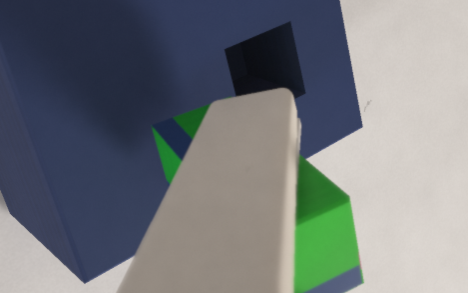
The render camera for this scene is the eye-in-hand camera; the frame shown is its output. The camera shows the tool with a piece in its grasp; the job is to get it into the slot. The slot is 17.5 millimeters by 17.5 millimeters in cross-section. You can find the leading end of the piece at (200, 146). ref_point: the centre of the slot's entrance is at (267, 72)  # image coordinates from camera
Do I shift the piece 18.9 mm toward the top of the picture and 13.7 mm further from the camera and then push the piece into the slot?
No. Tilt the piece's rear end 10° toward the top of the picture and 7° further from the camera, pivoting on its tip. Then make that move, and slide it straight in.
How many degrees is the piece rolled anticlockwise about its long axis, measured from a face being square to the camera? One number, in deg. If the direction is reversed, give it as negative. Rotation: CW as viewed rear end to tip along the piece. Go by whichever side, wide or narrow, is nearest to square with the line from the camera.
-25
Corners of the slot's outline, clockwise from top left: (224, 49), (290, 21), (305, 93), (243, 124)
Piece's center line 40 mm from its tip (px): (291, 242)
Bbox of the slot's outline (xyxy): [224, 21, 305, 124]
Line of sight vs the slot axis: 37°
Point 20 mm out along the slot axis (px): (325, 90)
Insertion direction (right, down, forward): [-0.66, -0.19, 0.73]
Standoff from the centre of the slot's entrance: 7.2 mm
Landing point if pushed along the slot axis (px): (182, 137)
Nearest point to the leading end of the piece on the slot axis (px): (286, 78)
